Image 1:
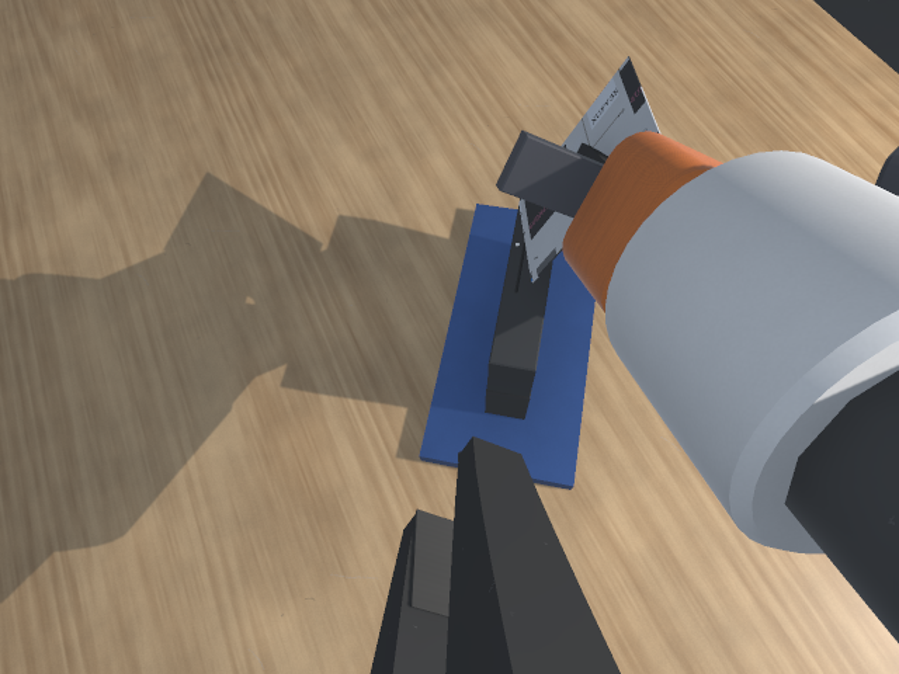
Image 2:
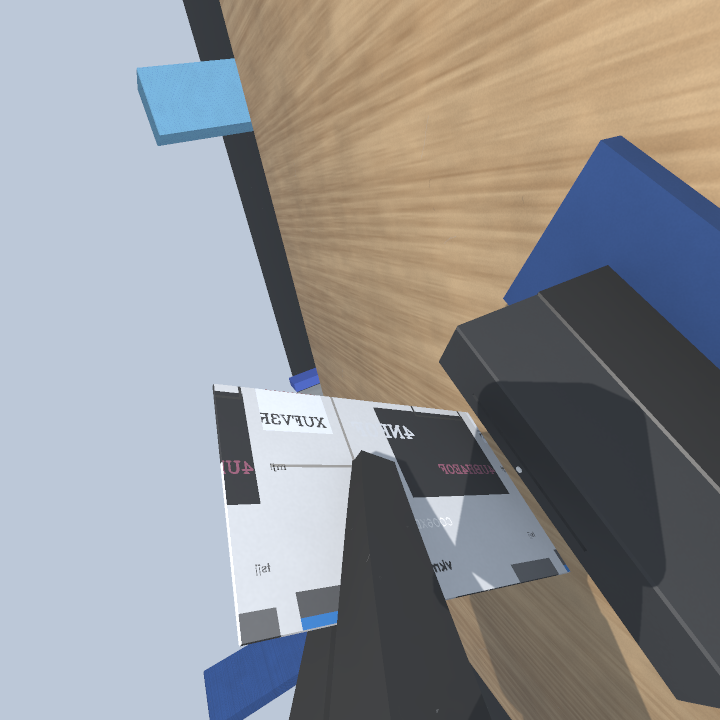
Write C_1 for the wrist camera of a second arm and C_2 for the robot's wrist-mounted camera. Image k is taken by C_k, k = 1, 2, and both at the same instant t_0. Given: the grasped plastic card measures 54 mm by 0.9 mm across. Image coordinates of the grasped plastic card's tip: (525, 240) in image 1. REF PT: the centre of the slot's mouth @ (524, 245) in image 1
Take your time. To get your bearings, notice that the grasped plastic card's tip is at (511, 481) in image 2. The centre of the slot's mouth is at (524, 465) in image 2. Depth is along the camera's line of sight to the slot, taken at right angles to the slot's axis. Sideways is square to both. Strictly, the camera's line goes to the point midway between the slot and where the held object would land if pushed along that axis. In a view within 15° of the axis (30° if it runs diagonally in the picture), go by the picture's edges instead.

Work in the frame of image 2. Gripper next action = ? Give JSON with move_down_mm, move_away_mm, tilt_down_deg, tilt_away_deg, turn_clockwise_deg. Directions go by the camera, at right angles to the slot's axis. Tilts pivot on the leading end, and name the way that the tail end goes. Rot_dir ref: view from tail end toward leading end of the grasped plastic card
{"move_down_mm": -1.9, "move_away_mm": 0.2, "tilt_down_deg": 17, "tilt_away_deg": 26, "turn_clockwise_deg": 12}
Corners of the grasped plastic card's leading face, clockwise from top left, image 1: (518, 204), (520, 205), (532, 280), (530, 280)
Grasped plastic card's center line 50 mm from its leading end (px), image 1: (587, 164)
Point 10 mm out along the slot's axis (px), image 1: (526, 234)
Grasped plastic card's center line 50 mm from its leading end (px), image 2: (376, 483)
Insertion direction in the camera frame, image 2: [0.88, -0.34, 0.34]
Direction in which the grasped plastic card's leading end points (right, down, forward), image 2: [0.83, 0.15, 0.53]
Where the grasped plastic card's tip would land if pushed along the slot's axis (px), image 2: (528, 471)
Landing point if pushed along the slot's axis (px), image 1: (524, 248)
